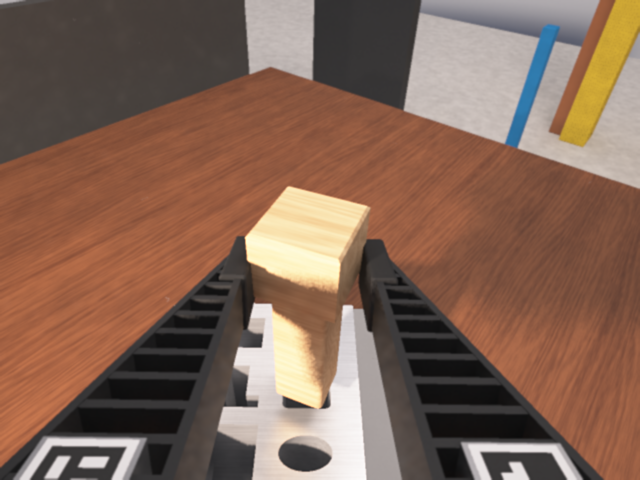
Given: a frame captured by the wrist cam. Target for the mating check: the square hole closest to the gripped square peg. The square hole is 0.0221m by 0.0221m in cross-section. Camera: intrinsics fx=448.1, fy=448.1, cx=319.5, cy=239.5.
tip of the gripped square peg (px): x=307, y=380
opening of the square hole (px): x=307, y=386
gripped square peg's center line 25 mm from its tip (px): x=307, y=345
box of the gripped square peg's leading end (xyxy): [274, 353, 338, 409]
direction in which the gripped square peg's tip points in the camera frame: [-0.03, 0.77, 0.64]
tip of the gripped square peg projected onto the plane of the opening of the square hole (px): x=306, y=394

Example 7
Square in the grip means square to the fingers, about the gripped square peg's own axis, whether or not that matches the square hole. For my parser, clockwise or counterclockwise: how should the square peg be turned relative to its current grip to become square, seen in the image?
counterclockwise

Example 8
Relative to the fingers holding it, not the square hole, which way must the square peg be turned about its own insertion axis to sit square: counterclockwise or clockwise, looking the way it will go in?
Counterclockwise

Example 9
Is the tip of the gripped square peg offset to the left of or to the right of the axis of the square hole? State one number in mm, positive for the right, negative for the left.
0.0

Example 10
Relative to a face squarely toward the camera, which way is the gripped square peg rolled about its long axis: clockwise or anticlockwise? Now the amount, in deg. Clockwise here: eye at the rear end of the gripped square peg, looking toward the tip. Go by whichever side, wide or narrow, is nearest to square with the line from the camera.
22 deg clockwise

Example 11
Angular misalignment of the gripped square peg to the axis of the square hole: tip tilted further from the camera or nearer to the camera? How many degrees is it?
0 deg

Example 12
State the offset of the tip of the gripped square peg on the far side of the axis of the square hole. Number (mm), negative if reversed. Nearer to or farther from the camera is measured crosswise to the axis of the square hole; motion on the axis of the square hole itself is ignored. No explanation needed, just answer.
-4.2

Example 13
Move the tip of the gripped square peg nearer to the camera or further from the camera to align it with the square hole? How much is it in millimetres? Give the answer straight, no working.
4.2 mm further

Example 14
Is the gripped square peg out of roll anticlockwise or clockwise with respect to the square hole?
clockwise

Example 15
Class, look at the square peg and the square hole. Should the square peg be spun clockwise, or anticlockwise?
anticlockwise
